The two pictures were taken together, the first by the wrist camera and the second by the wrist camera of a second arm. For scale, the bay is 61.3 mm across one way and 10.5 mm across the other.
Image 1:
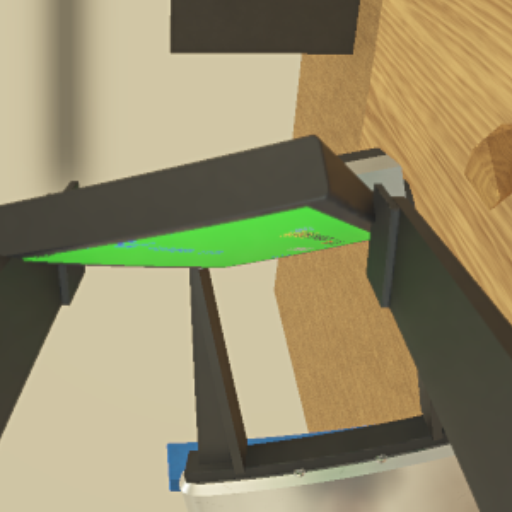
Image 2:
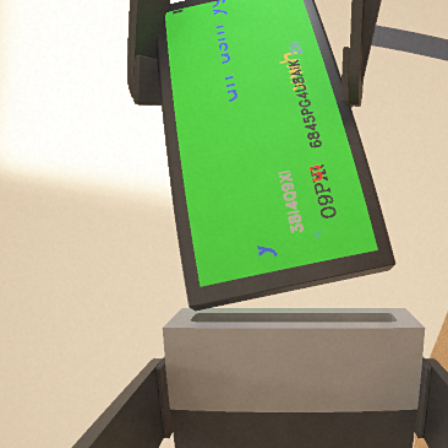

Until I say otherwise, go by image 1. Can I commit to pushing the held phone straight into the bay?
Not yet. Swing the held phone's back end 12.2 deg right and 21.0 deg to the far side, pivoting on its tip. Roll it 2.3 deg clockwise, as seen from its back end. Shift the held phone 4.3 mm to the near side. Then guide it straight in.

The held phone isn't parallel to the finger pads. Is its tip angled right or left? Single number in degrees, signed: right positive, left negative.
19.7

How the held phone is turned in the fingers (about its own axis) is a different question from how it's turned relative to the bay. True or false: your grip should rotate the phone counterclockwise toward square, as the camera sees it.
False

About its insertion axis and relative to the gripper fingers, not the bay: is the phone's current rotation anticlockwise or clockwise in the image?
anticlockwise
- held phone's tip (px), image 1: (302, 239)
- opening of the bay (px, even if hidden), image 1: (299, 219)
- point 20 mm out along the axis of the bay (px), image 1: (301, 235)
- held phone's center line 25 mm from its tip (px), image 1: (282, 236)
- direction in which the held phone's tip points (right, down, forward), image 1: [0.32, 0.25, 0.92]
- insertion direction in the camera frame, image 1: [0.05, -0.07, 1.00]
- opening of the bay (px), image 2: (293, 317)
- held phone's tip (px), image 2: (293, 288)
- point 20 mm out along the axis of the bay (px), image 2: (293, 250)
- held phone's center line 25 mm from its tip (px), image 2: (275, 206)
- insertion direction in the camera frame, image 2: [0.00, 0.98, 0.21]
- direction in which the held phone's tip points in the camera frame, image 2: [0.21, 0.97, -0.15]
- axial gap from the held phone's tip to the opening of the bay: 9.8 mm
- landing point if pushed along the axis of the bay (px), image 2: (293, 321)
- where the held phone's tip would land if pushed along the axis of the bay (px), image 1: (300, 231)
